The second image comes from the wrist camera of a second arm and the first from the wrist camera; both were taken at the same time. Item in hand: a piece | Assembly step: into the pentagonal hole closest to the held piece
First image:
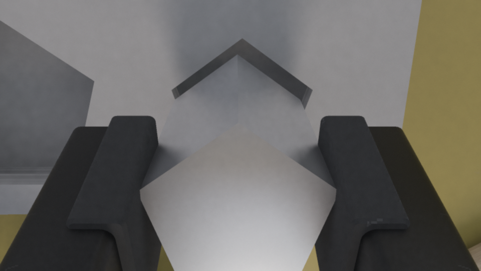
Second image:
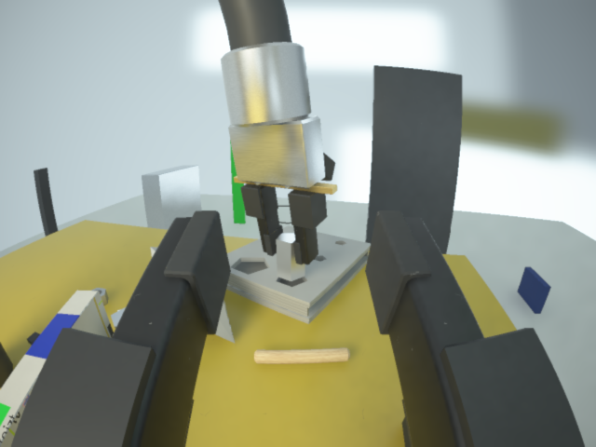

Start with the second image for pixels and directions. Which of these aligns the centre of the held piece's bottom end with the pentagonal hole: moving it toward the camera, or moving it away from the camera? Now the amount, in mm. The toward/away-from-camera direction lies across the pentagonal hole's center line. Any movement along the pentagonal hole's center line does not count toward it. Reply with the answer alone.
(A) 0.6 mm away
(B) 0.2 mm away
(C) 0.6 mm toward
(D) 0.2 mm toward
C
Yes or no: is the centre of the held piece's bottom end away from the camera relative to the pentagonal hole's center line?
Yes
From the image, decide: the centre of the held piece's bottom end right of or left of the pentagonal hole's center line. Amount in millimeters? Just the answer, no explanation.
Left, 1.0 mm
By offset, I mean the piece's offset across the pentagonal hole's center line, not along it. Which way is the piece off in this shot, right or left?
It's off to the left.
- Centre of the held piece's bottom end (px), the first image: (237, 118)
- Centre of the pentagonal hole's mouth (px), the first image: (242, 111)
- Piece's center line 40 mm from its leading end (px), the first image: (238, 206)
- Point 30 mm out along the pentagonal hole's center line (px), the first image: (243, 164)
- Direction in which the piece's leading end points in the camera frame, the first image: [0.00, -0.39, 0.92]
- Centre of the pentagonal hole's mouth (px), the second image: (291, 278)
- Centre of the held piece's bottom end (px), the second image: (290, 274)
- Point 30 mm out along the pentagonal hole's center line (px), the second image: (291, 254)
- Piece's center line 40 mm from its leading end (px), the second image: (290, 240)
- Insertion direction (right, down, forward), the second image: [-0.01, 0.95, 0.31]
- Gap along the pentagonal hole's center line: 5.2 mm
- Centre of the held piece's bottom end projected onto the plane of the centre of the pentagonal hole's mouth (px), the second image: (290, 278)
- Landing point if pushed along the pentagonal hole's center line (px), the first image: (237, 111)
